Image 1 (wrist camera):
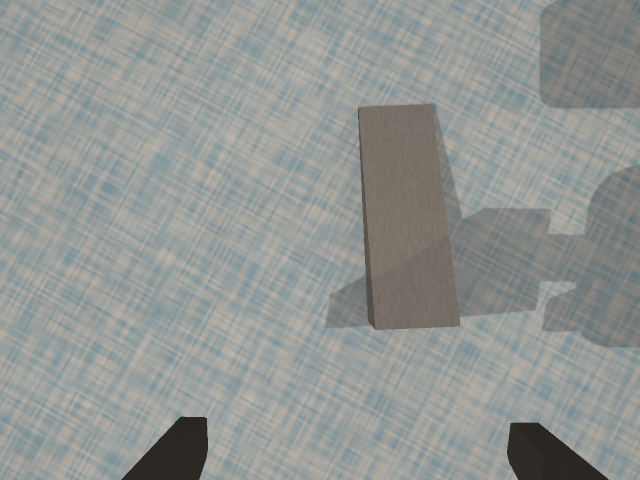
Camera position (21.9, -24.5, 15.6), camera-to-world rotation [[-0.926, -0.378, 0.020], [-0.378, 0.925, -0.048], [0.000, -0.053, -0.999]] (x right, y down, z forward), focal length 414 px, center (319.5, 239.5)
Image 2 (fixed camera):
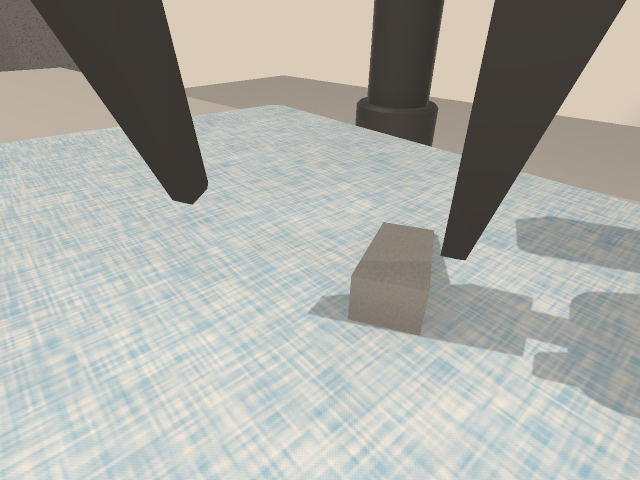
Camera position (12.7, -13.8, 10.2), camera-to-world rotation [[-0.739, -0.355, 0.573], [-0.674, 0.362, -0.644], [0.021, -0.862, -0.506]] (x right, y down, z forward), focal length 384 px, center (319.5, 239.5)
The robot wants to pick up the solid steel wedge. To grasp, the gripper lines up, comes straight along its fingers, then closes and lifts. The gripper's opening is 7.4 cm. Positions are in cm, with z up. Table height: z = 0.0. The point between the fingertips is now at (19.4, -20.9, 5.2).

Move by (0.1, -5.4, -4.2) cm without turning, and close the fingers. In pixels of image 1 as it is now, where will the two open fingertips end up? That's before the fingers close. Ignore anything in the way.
(298, 238) and (507, 242)

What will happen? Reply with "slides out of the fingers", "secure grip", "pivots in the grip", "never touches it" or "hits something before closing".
secure grip

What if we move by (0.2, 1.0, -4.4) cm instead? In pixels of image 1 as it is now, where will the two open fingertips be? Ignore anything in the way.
(225, 404) and (436, 408)

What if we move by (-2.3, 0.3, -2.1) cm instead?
(293, 442) and (544, 446)
